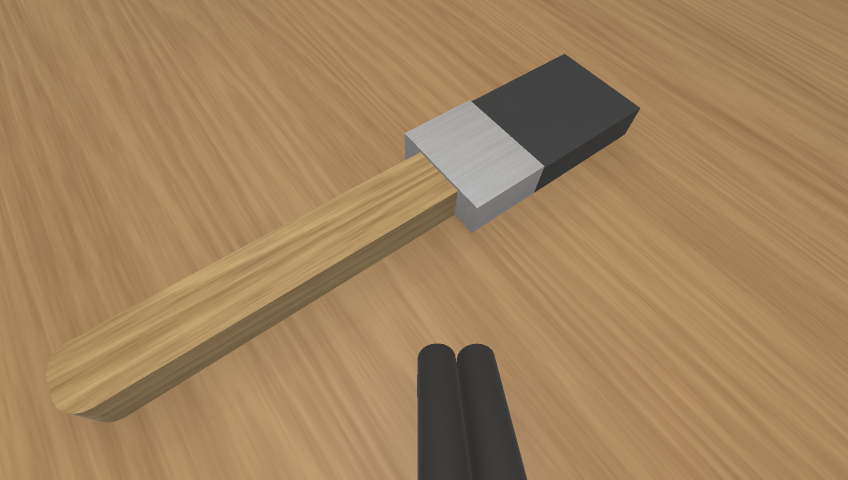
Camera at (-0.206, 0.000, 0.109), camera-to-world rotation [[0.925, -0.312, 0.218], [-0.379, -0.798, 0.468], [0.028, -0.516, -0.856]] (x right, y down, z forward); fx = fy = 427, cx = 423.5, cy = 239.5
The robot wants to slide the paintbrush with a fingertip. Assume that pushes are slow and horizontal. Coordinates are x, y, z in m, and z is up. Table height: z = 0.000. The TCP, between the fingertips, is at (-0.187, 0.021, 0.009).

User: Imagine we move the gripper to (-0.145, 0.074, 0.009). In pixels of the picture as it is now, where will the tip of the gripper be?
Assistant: (506, 154)

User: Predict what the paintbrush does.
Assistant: It slides, and turns counterclockwise by about 10° (seen from above).
